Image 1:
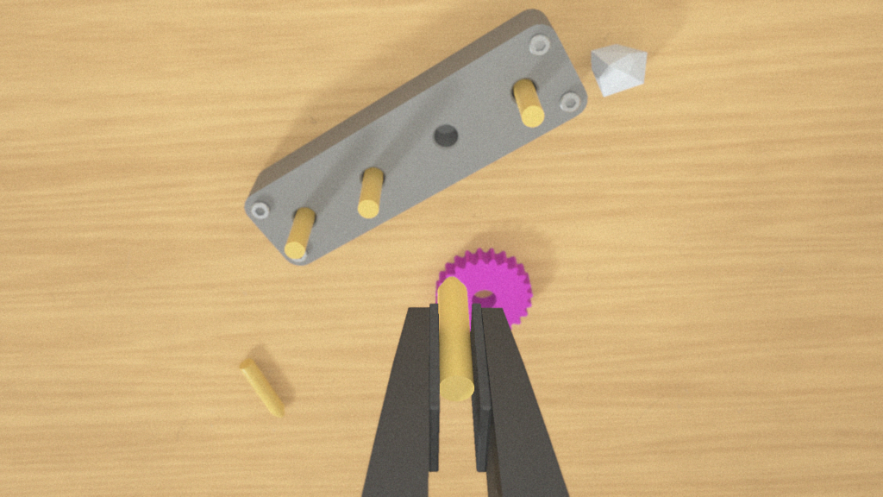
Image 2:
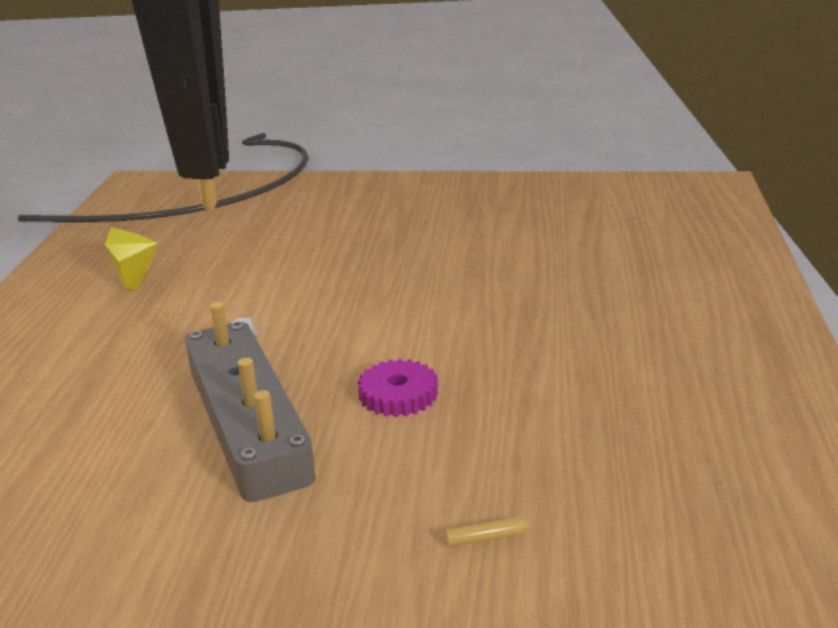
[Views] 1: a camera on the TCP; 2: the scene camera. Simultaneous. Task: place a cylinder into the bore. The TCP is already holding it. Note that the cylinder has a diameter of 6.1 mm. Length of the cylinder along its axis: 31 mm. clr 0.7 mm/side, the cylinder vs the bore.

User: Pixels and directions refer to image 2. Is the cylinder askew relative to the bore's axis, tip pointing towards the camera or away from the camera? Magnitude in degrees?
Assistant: 0°

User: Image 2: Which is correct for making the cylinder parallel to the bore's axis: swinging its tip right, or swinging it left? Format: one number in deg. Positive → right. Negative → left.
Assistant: 1

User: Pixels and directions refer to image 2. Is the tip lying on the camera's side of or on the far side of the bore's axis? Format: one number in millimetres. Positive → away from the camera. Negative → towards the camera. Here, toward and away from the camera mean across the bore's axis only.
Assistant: 0
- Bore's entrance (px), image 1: (446, 136)
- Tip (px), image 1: (451, 282)
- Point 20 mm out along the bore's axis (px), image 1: (447, 165)
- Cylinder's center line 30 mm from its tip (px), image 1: (456, 384)
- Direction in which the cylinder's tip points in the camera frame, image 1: [-0.01, -0.54, 0.84]
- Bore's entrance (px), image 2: (236, 369)
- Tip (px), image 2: (210, 210)
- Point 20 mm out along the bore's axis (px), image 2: (230, 331)
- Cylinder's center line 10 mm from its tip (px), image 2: (207, 187)
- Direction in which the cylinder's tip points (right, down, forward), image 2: [0.03, 0.87, 0.49]
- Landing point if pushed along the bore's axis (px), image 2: (235, 370)
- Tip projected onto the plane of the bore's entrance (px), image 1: (445, 136)

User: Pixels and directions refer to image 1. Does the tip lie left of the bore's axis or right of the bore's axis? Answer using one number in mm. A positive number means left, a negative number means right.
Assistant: 0

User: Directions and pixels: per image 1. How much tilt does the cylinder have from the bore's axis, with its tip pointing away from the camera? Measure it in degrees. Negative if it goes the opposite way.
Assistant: -1
